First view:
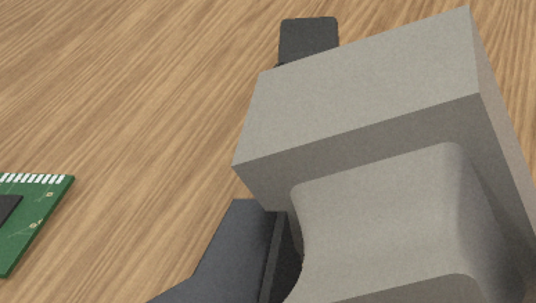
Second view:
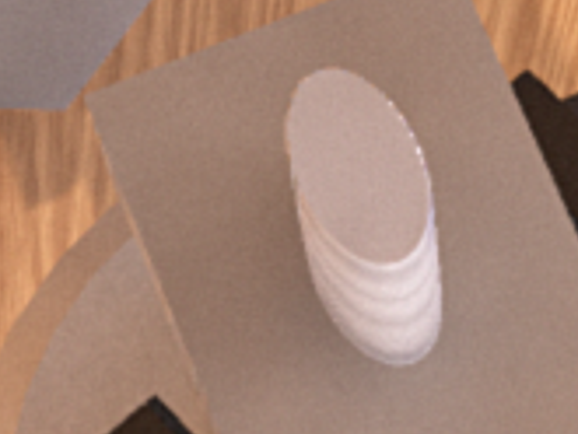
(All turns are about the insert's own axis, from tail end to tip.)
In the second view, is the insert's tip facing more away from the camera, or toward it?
toward

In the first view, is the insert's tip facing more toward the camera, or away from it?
away

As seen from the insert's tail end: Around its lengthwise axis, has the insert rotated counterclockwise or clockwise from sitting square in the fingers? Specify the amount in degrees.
counterclockwise, 20°

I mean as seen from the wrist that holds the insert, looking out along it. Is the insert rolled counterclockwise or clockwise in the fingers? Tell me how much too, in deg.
counterclockwise, 20°
